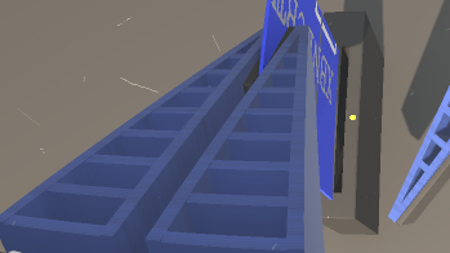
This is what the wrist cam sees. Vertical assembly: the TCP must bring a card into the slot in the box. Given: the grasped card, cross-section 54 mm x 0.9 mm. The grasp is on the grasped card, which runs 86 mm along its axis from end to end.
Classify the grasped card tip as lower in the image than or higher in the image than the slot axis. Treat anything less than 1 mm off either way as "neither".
lower
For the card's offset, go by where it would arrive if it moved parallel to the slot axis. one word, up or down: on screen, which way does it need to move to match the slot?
up
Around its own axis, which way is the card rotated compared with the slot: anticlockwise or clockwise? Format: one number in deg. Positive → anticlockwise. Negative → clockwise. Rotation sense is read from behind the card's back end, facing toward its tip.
1
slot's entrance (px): (341, 117)
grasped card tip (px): (334, 122)
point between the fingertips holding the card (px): (290, 50)
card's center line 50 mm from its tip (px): (301, 72)
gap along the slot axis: 11.4 mm
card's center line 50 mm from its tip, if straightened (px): (294, 72)
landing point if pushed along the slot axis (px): (341, 131)
